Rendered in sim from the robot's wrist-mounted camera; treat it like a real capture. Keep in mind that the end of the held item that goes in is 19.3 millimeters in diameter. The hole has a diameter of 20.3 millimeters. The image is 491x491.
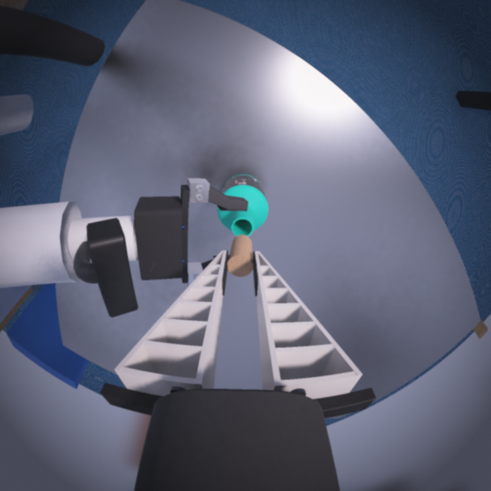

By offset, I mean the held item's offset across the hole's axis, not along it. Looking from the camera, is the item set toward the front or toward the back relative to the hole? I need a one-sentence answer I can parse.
It is set toward the back.
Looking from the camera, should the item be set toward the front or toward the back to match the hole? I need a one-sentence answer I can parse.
It should be set toward the front.
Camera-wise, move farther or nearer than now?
Nearer
